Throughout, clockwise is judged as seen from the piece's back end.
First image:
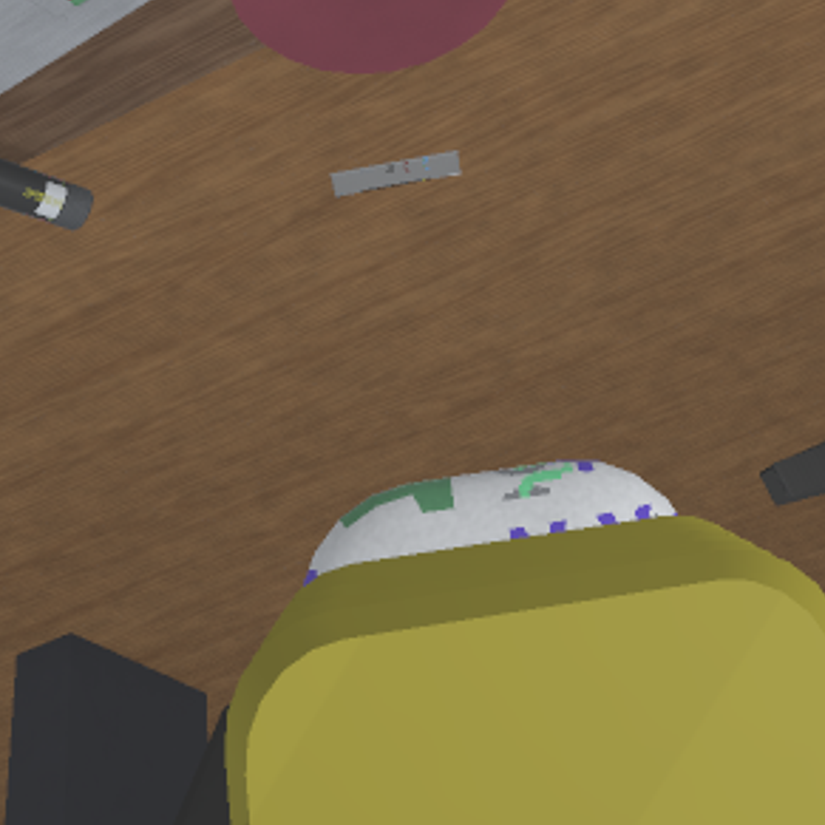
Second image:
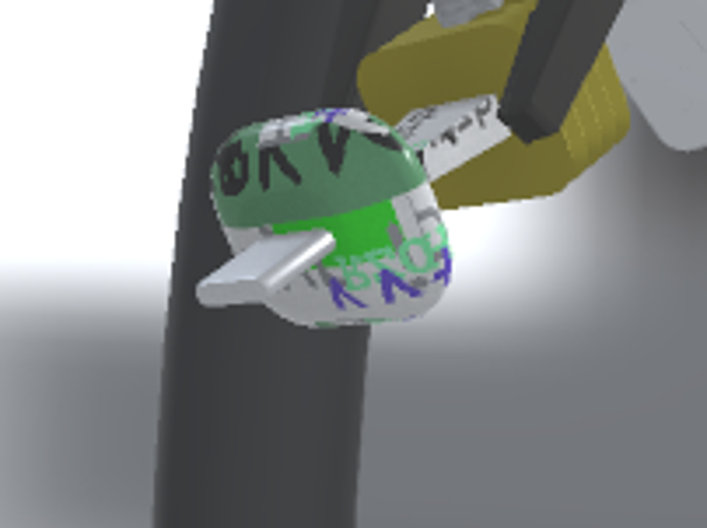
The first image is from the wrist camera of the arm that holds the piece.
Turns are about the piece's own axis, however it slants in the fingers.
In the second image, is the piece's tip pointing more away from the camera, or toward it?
toward

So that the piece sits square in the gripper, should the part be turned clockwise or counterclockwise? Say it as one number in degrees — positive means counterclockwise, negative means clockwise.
-5

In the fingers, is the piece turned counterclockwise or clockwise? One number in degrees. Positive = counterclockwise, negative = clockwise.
5
